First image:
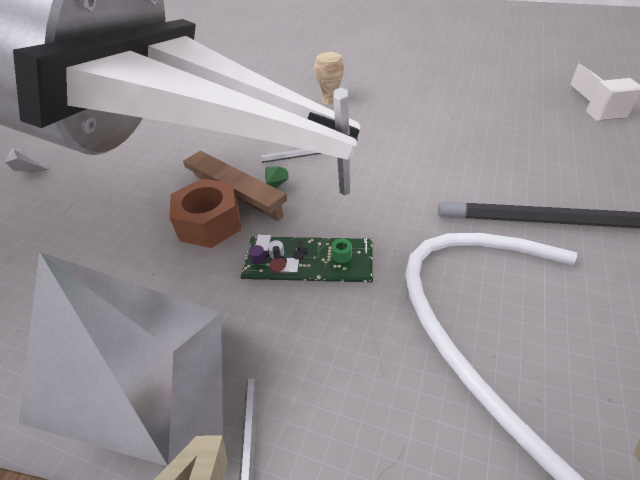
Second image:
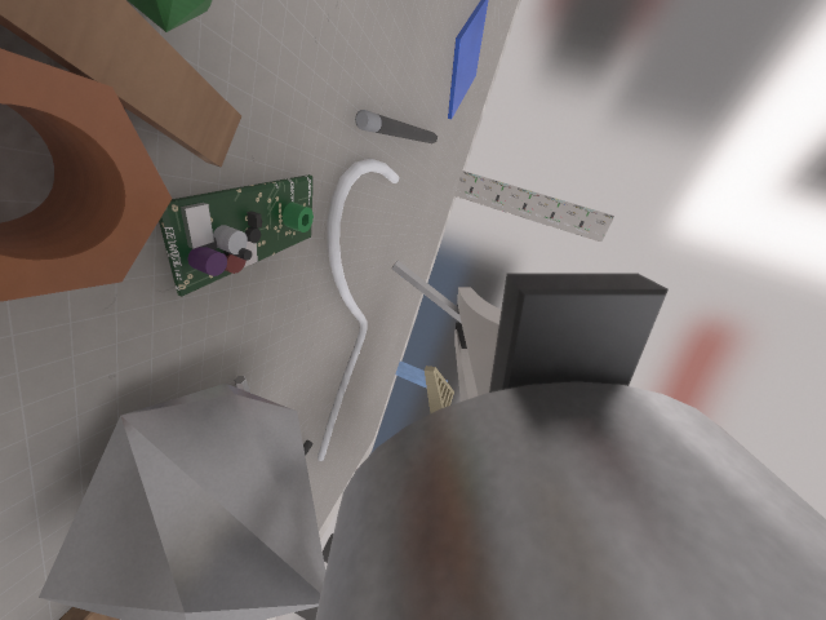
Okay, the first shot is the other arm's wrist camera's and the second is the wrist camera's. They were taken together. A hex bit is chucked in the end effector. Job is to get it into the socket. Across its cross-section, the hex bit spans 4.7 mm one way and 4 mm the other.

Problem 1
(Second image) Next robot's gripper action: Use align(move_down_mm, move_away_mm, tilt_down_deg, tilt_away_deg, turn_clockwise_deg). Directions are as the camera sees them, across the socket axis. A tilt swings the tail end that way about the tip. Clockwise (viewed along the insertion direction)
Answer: align(-4.3, -4.7, -18, -9, -3)
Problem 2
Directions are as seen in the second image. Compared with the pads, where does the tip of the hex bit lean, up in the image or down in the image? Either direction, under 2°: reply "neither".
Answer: up
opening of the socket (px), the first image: (341, 245)
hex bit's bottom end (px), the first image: (345, 190)
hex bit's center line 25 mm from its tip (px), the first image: (343, 152)
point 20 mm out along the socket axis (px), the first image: (340, 213)
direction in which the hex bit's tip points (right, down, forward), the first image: [0.07, 0.40, 0.91]
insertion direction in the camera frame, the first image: [0.05, 0.69, 0.72]
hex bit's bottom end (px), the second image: (394, 264)
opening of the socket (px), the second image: (305, 220)
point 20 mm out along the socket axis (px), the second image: (352, 236)
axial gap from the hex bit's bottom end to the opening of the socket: 37 mm
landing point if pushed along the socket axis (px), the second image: (309, 233)
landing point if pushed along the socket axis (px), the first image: (346, 255)
